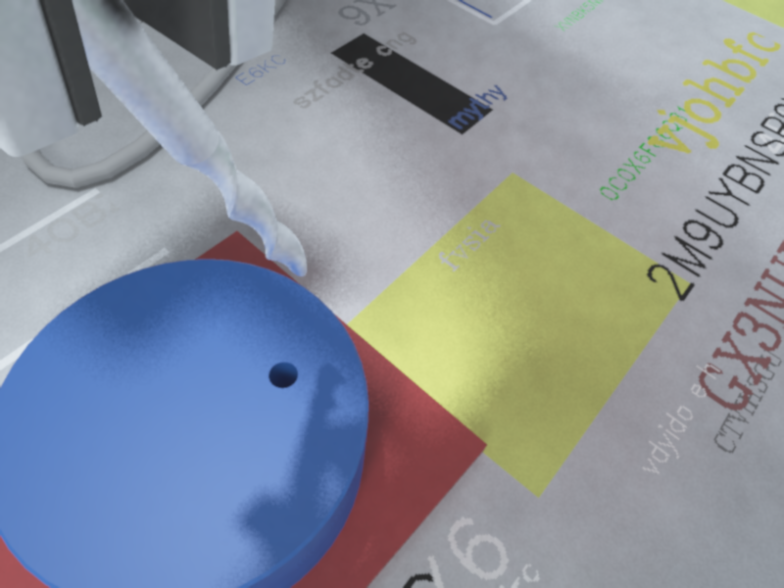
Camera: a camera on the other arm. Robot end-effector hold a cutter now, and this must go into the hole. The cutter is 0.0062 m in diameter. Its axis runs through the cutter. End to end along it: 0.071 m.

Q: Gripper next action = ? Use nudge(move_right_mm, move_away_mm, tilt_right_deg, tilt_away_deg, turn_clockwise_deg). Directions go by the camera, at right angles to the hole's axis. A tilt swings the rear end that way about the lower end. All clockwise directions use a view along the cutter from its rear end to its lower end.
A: nudge(-5.4, -3.8, 16, 12, 0)
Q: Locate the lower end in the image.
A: [295, 263]
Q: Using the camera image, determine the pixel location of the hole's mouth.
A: [283, 374]
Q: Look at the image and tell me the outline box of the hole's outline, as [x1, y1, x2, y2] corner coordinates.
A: [268, 361, 298, 388]
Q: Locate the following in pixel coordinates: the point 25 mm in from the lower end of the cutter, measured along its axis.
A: [241, 199]
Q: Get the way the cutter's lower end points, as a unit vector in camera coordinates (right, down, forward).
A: [0.15, 0.31, 0.94]
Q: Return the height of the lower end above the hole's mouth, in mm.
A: 36.5
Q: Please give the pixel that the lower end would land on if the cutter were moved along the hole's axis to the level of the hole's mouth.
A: [304, 356]
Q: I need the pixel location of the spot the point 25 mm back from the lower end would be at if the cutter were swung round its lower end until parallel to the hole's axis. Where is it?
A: [284, 161]
